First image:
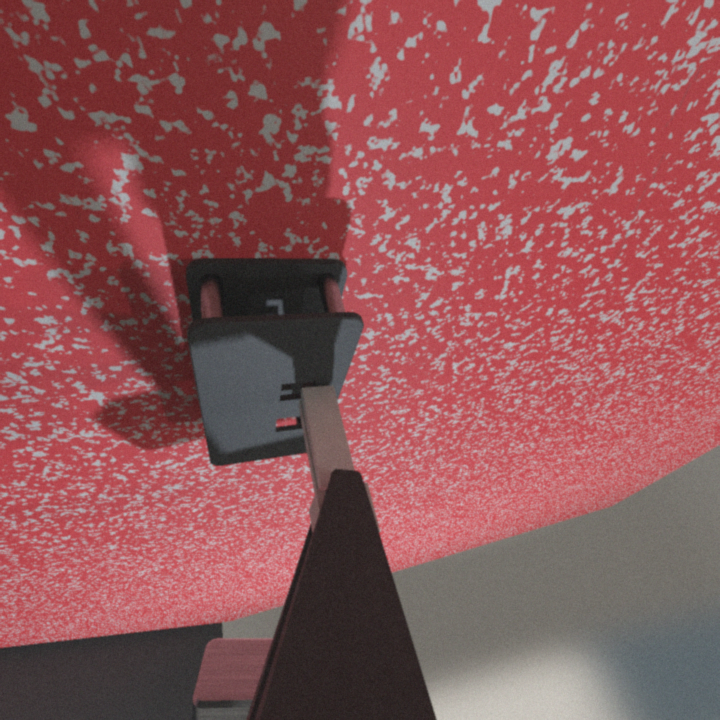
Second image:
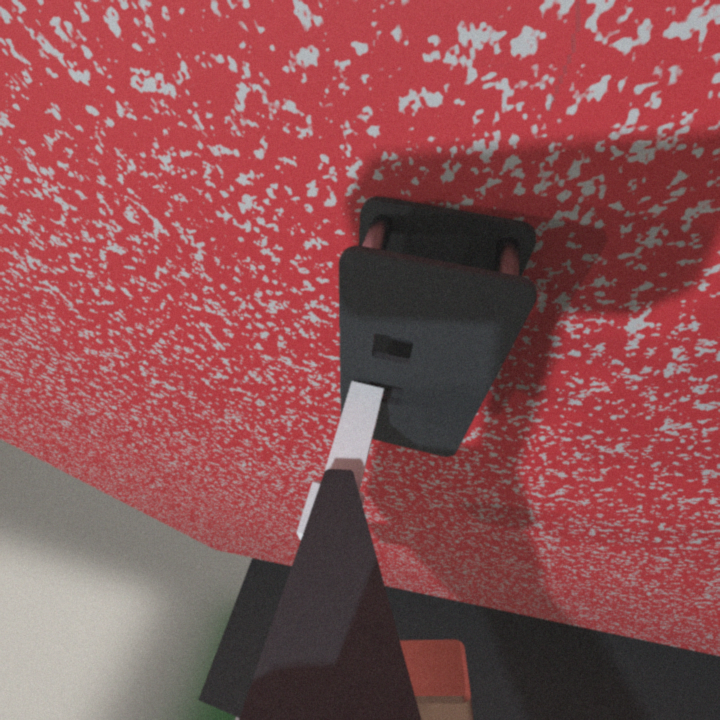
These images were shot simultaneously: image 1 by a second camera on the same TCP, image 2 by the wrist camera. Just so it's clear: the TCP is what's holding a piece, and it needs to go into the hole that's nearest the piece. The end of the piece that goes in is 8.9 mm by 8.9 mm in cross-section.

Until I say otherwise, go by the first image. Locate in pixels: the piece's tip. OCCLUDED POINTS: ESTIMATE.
(315, 395)
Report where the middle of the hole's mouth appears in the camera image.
(297, 391)
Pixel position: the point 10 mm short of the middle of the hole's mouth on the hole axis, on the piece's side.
(303, 423)
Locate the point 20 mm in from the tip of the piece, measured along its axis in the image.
(329, 461)
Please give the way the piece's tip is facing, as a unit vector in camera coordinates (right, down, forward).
[-0.25, -0.78, 0.57]
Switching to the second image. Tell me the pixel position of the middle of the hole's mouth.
(385, 393)
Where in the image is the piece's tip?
(366, 392)
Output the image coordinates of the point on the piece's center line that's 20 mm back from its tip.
(348, 460)
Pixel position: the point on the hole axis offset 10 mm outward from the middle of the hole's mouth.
(377, 424)
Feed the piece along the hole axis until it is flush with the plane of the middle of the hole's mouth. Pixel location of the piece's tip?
(368, 388)
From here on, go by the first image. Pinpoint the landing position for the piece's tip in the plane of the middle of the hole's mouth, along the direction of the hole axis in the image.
(314, 390)
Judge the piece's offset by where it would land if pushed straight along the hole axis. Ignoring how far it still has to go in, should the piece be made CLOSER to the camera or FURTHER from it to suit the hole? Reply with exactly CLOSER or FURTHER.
CLOSER
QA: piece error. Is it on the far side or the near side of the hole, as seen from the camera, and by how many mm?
Far side, 2 mm
